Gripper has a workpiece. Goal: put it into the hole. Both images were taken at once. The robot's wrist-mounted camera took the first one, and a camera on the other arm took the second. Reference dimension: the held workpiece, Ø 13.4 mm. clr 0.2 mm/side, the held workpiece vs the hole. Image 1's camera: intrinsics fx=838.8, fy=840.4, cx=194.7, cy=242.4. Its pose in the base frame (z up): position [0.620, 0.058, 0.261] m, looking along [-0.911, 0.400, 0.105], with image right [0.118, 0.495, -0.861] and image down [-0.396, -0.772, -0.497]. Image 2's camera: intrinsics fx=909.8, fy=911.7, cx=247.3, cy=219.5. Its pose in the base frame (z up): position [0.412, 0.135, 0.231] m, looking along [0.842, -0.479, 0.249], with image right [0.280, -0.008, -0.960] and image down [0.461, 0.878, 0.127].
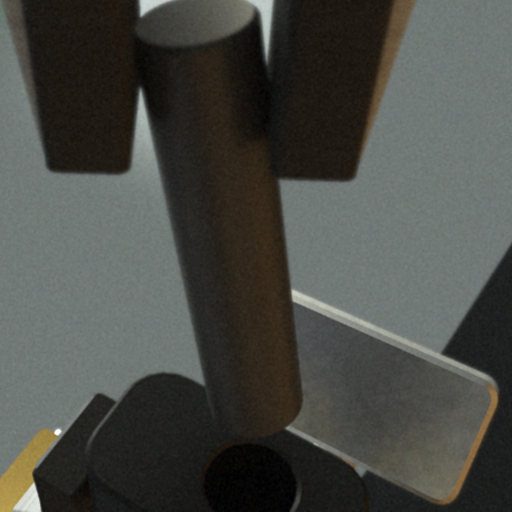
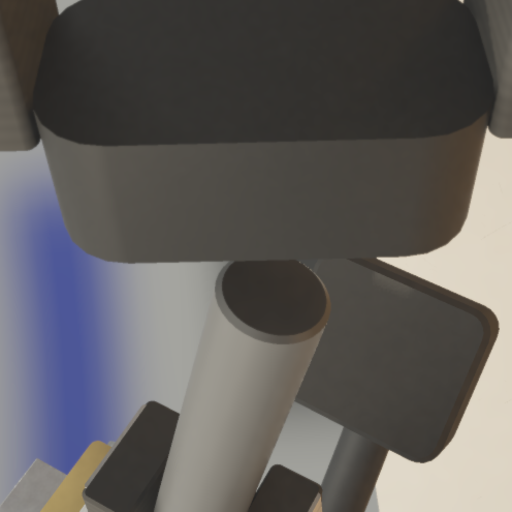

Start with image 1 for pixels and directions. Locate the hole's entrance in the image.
(250,483)
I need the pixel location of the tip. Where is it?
(256,402)
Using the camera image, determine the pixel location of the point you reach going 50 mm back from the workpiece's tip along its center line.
(206,93)
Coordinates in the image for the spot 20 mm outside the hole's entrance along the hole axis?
(260,412)
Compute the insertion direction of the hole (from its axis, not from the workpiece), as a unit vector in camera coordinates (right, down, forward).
[-0.02, 0.67, 0.74]
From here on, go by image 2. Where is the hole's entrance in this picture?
(302,183)
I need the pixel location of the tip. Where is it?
(274,292)
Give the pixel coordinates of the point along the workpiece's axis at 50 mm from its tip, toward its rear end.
(201,504)
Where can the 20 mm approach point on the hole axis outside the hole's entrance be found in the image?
(299,296)
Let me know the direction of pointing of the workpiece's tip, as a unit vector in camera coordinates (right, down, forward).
[0.20, -0.69, -0.69]
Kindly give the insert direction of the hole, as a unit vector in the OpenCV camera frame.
[-0.03, -0.67, -0.74]
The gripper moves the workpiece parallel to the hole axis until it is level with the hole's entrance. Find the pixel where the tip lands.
(273,225)
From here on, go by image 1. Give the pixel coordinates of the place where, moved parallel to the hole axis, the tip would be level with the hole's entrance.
(251,442)
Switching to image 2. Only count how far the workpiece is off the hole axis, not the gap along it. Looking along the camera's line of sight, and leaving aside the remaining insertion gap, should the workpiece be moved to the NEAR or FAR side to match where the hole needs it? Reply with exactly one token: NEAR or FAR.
FAR
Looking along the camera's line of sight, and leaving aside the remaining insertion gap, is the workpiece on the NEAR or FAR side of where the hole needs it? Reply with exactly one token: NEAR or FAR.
NEAR
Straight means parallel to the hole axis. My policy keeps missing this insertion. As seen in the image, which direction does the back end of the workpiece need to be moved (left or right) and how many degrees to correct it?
Right, 13 degrees
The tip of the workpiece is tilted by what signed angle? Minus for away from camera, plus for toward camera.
-3°
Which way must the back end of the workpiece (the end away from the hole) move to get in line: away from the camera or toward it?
Away from the camera
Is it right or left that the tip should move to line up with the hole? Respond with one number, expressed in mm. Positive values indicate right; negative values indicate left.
3.0
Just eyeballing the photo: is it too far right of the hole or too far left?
It's too far left.
